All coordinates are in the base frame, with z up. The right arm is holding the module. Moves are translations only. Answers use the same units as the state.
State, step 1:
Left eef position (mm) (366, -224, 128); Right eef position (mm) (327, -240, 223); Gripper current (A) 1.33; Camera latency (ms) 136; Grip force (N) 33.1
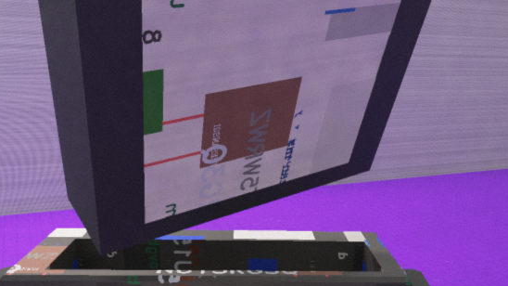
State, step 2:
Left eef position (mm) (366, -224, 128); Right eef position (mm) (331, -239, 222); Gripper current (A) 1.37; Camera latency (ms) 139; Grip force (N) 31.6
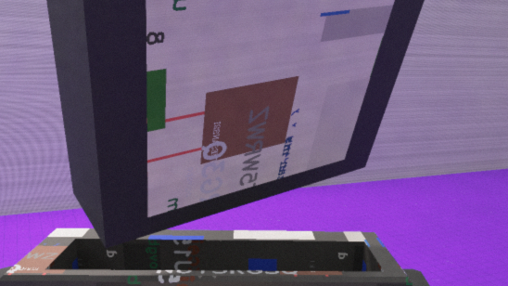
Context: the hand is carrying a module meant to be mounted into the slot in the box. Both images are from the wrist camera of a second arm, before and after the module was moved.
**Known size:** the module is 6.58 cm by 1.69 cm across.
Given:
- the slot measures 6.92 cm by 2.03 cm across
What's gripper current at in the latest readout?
1.37 A

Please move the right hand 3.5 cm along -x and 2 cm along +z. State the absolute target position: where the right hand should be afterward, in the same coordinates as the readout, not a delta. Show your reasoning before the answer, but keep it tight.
Now at (331, -239, 222)
Move by (-35, 0, 20)
x: 331 - 35 = 296
y: -239 + 0 = -239
z: 222 + 20 = 242
Final answer: (296, -239, 242)

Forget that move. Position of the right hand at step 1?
(327, -240, 223)
